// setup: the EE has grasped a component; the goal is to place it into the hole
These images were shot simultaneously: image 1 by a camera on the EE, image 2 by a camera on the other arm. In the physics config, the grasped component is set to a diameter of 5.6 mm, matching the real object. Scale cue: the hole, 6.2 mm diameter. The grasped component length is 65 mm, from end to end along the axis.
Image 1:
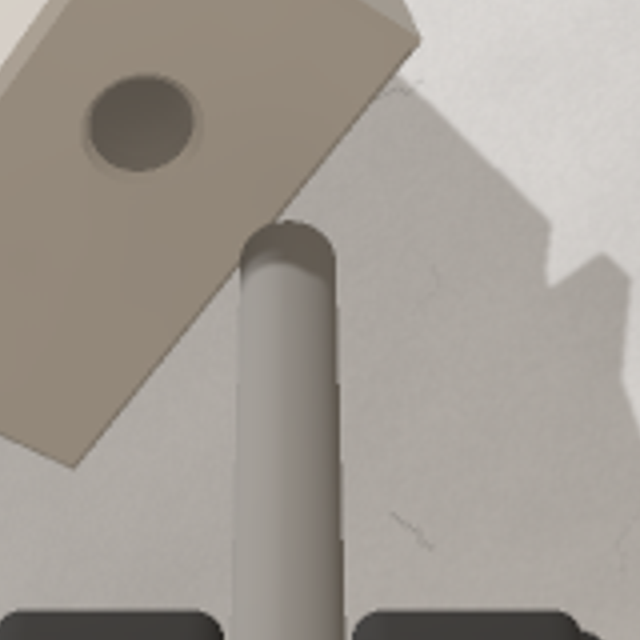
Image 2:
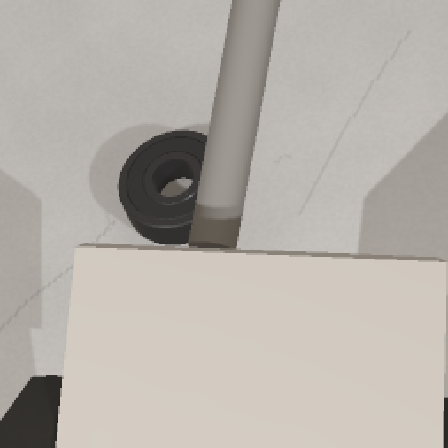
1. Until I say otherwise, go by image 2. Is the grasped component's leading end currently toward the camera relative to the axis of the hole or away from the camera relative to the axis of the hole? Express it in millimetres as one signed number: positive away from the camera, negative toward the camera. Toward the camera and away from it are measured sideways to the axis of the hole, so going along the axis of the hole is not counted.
9.1
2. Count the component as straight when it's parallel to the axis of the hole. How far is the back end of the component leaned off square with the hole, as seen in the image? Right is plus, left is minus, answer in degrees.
6°
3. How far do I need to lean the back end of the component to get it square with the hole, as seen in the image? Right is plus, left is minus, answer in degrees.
-6°
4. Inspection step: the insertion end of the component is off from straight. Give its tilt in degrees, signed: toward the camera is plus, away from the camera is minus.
-9°
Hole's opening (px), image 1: (143, 130)
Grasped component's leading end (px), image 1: (287, 261)
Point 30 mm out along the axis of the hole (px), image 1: (230, 441)
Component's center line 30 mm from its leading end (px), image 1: (287, 600)
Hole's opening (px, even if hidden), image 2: (208, 277)
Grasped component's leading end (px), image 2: (211, 248)
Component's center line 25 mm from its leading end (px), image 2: (248, 42)
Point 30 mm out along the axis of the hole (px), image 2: (226, 29)
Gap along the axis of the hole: 7.1 mm
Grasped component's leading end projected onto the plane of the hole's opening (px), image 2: (207, 305)
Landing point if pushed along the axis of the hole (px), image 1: (265, 196)
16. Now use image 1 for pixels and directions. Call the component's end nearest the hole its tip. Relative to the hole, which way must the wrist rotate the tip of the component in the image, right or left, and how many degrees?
Left, 10 degrees
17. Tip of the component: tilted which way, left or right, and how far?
10° to the right
